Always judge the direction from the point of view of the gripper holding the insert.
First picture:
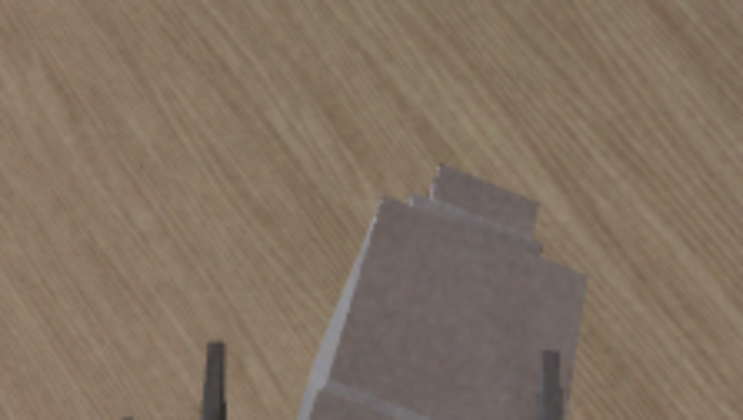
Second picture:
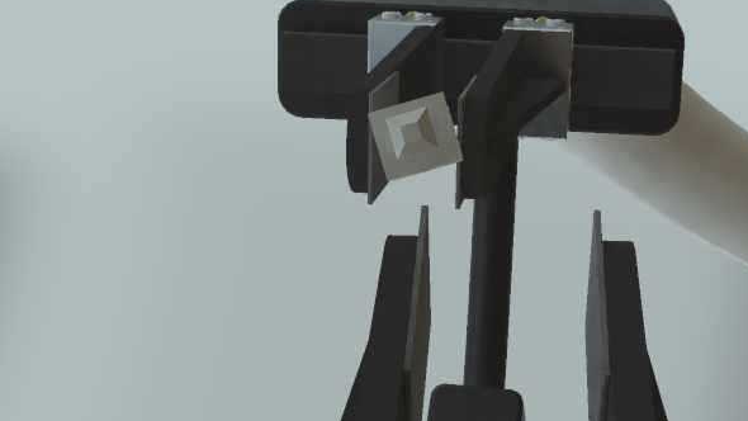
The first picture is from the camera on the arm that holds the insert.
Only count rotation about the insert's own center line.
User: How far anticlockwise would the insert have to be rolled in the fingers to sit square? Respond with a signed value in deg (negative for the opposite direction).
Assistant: 19
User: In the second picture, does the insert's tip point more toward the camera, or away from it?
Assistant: toward
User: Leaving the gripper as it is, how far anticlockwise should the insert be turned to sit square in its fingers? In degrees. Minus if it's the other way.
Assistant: 19
